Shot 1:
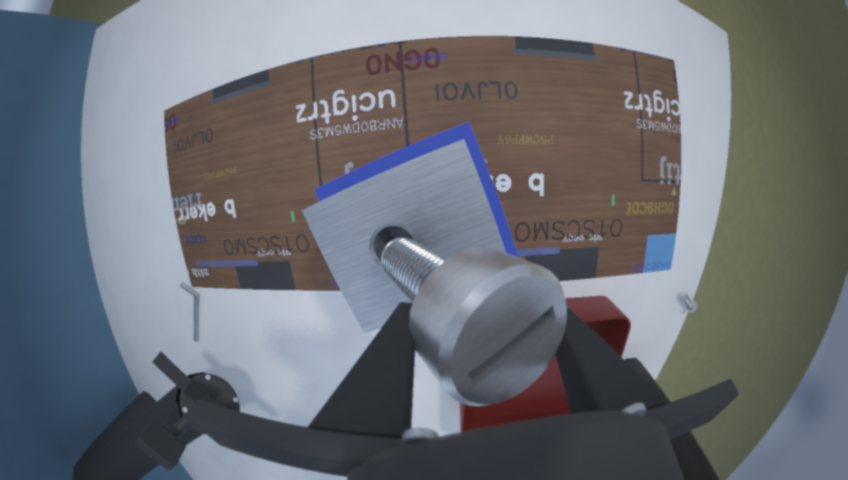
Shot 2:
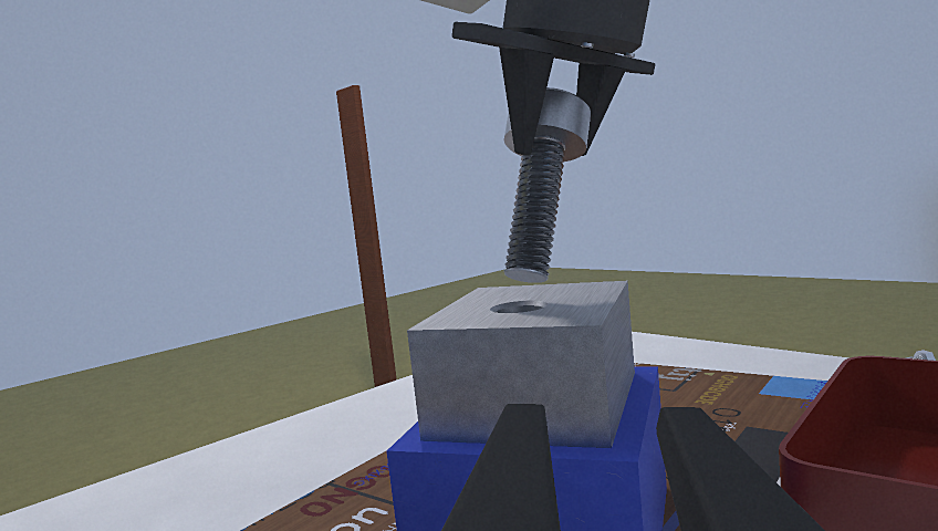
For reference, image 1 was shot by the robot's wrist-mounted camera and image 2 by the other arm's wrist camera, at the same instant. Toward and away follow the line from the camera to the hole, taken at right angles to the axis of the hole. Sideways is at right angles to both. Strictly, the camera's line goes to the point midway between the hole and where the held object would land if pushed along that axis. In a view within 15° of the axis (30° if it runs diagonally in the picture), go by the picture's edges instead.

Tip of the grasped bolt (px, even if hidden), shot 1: (400, 257)
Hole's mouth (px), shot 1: (393, 247)
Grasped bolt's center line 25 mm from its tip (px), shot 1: (421, 273)
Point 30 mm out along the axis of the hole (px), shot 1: (381, 269)
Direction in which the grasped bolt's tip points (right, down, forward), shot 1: [-0.38, -0.19, 0.90]
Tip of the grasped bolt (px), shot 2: (525, 277)
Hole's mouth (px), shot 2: (518, 306)
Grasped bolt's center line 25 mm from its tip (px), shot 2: (533, 223)
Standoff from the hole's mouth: 12.0 mm
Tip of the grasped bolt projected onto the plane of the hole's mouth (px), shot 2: (528, 304)
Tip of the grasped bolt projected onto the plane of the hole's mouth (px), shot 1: (404, 249)
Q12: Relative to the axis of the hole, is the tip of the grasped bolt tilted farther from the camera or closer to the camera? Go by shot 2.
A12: Closer
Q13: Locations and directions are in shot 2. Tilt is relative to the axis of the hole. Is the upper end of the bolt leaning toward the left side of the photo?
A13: No
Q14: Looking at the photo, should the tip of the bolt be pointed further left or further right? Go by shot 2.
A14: It should be pointed further right.
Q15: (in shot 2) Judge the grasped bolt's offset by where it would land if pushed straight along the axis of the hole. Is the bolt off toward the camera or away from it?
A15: away
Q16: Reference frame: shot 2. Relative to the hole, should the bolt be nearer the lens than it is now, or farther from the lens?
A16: Nearer
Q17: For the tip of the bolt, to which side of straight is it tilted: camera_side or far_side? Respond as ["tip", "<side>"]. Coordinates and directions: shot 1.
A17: ["tip", "far_side"]
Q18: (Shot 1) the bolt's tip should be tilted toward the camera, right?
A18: yes
